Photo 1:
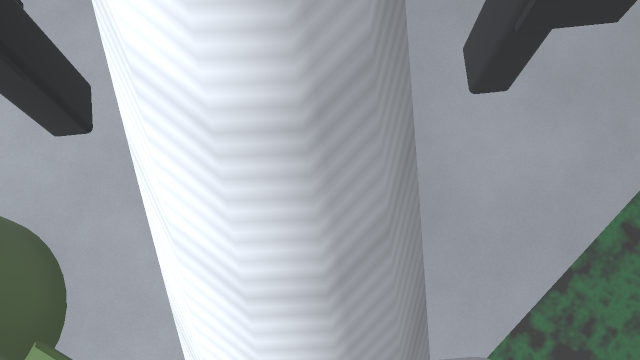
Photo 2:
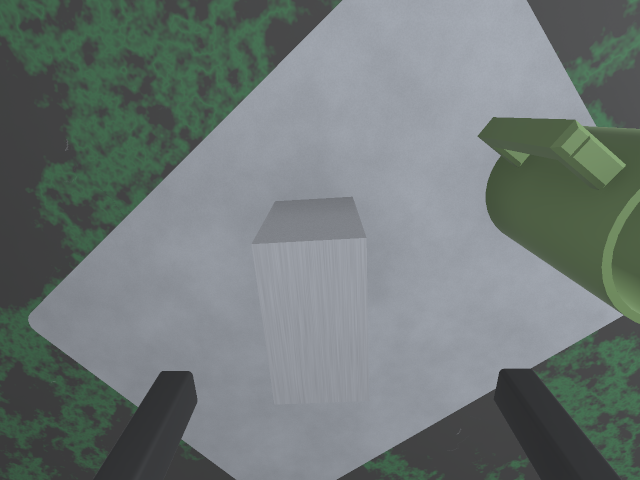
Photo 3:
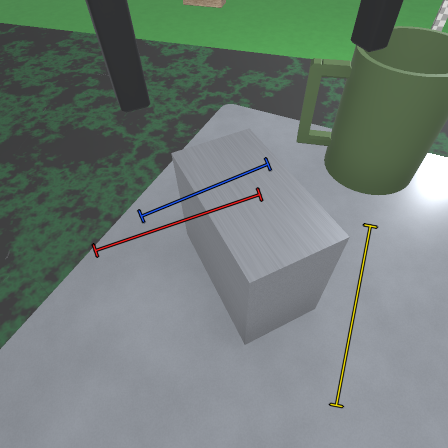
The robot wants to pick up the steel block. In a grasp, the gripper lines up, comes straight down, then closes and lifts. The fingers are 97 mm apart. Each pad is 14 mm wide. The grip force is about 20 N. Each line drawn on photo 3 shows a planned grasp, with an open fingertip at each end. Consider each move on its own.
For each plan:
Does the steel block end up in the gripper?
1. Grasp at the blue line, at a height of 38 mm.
No
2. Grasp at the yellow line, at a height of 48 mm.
No
